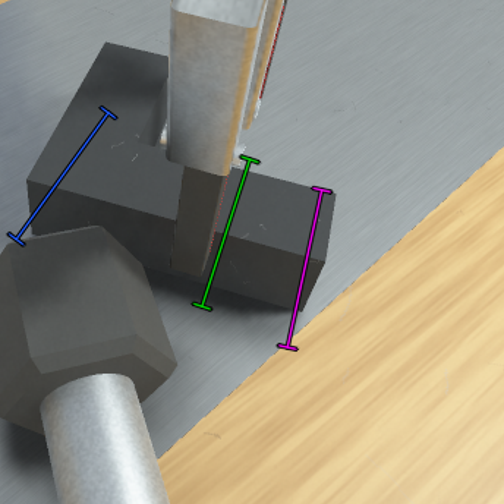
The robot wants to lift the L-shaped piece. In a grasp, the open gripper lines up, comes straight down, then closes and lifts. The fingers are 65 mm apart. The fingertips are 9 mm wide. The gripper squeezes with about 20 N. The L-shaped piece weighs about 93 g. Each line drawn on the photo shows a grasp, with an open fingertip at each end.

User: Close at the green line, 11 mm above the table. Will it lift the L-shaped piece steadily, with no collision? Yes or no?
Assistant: Yes
